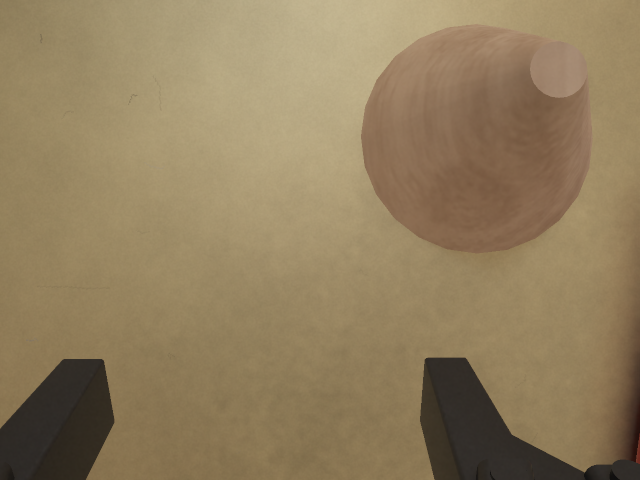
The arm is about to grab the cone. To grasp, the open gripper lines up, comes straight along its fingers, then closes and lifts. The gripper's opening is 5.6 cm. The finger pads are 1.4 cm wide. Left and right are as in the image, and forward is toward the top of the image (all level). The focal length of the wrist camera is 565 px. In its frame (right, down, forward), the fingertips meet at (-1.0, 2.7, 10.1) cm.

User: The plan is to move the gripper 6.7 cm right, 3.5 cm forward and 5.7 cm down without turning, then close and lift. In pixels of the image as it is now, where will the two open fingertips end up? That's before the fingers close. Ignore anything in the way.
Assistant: (423, 223) and (622, 222)

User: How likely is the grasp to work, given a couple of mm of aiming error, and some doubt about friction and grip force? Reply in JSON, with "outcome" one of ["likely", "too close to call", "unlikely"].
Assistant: {"outcome": "unlikely"}

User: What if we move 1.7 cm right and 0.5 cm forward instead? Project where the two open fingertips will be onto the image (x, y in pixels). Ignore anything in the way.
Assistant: (202, 363) and (514, 362)

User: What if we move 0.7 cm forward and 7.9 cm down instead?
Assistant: (202, 316) and (377, 315)

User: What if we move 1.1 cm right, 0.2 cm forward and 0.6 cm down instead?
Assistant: (179, 374) and (474, 373)
